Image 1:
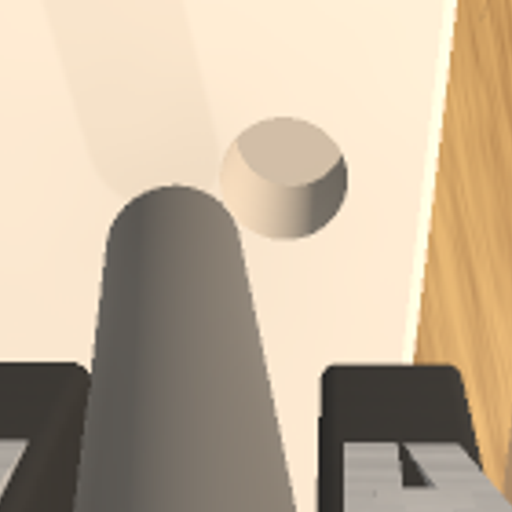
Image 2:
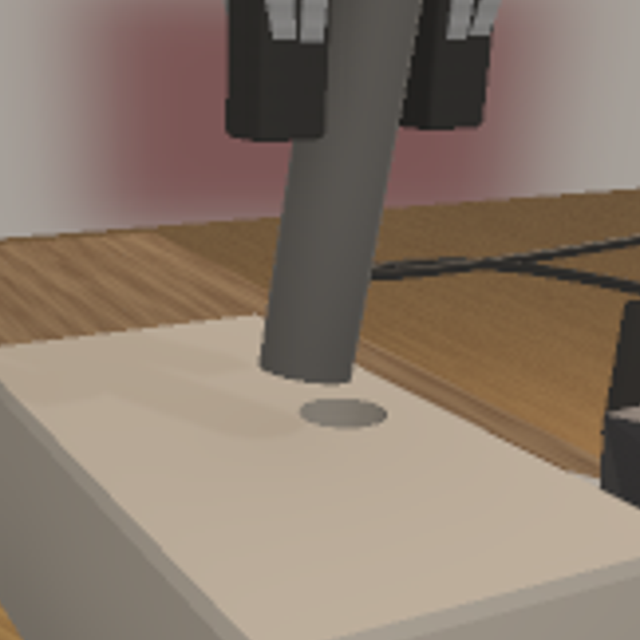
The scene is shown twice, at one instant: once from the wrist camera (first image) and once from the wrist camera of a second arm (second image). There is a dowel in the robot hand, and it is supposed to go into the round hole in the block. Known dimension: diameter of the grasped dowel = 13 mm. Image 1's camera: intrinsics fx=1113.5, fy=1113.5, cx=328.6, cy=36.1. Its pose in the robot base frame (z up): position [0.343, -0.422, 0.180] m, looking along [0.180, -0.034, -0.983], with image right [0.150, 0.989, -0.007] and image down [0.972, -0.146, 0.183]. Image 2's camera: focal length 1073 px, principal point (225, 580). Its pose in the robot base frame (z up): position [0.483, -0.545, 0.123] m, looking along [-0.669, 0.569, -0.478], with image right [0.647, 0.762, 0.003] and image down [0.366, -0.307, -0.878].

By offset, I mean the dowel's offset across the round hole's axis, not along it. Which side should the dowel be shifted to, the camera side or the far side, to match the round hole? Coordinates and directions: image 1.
The camera side, 6.8 mm.
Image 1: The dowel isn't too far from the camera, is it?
Yes, it is.
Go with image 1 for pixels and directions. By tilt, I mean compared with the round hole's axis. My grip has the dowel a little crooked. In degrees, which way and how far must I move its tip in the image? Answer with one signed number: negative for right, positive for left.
-9°
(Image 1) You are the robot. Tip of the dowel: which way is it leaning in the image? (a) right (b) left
b
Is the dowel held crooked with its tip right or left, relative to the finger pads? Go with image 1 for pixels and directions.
Left
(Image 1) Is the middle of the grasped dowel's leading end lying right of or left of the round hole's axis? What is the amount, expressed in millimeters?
Left, 8.8 mm
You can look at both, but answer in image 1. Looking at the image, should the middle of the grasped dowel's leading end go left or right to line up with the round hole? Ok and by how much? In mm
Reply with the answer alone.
Right, 8.8 mm
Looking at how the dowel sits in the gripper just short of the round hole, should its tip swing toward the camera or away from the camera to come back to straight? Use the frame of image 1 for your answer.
Its tip should swing 3° toward the camera.
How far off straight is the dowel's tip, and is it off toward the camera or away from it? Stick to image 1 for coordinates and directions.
3°, away from the camera
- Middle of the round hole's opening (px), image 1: (284, 179)
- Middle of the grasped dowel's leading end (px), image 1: (173, 249)
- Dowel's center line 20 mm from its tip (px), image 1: (177, 341)
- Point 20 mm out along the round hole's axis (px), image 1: (273, 250)
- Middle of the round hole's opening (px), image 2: (342, 412)
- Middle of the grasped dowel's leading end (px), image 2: (304, 371)
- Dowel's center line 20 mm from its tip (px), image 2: (330, 221)
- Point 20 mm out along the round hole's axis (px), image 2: (350, 277)
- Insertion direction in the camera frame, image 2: [0.00, 0.88, 0.48]
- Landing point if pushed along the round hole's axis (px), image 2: (302, 434)
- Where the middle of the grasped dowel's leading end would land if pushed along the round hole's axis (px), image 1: (186, 217)
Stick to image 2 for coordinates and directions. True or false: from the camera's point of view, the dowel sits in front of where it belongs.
True
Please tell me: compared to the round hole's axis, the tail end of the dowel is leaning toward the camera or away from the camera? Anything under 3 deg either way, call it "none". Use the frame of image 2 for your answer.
Away
